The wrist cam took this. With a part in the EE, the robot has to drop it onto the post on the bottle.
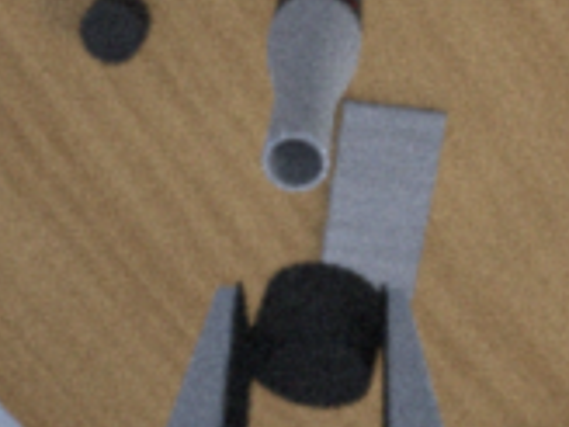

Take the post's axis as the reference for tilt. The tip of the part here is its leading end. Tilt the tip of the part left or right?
Left

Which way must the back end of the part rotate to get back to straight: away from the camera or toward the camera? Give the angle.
Toward the camera, 15.3°

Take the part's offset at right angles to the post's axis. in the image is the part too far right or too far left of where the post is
too far right

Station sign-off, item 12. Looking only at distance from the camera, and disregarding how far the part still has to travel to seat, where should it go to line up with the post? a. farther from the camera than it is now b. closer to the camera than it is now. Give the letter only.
b

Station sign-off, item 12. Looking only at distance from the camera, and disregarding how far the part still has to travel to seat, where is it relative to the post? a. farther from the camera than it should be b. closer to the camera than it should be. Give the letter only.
a

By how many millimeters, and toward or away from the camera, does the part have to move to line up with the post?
5 mm toward the camera.
